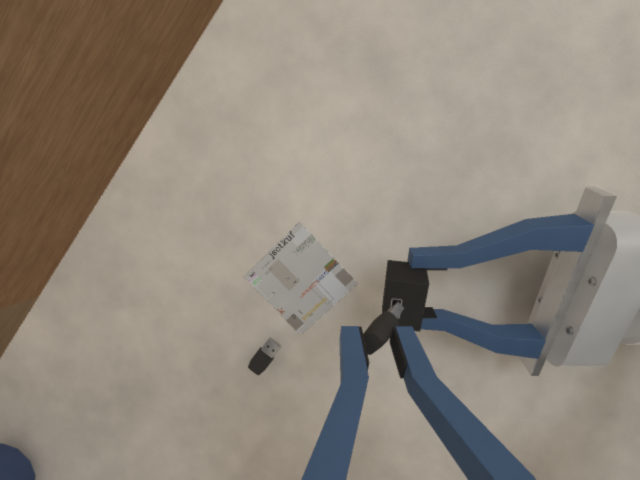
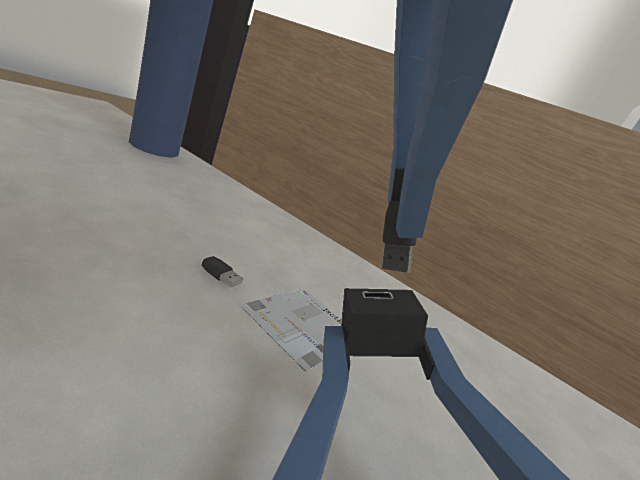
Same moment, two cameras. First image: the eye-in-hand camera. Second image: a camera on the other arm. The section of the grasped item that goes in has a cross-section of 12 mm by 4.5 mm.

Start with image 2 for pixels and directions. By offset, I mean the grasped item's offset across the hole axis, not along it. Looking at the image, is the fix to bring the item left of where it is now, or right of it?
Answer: The fix is to bring it left.
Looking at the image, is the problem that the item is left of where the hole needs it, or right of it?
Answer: It's right of it.
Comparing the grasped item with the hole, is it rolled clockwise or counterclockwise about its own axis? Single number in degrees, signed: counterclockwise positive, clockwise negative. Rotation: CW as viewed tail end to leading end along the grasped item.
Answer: -33
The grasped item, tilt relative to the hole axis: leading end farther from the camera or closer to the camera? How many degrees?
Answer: closer, 21 degrees
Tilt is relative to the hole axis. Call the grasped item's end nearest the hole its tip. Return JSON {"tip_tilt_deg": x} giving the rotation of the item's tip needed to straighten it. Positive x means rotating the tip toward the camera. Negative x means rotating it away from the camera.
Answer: {"tip_tilt_deg": -21}
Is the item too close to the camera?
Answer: No.
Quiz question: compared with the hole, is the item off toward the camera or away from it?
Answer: Away from it
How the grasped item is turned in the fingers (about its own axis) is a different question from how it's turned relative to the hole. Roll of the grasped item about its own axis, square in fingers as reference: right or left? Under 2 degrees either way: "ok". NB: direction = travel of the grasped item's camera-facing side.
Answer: left
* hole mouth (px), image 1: [395, 308]
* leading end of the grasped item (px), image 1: [393, 310]
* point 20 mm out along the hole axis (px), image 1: [396, 333]
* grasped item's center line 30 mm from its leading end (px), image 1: [371, 343]
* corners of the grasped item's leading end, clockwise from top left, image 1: [383, 313], [398, 301], [404, 307], [389, 320]
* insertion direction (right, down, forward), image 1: [0.19, -0.44, 0.88]
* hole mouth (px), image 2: [377, 295]
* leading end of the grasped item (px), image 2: [395, 270]
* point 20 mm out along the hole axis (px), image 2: [382, 254]
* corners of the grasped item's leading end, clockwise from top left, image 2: [381, 268], [384, 268], [410, 272], [407, 272]
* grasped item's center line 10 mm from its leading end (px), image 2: [398, 248]
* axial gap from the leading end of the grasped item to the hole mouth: 11.6 mm
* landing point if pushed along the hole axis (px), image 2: [392, 293]
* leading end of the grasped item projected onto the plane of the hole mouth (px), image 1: [393, 297]
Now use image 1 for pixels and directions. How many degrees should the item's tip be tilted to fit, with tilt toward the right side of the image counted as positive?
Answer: -19°
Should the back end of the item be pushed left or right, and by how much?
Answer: Right, 19°
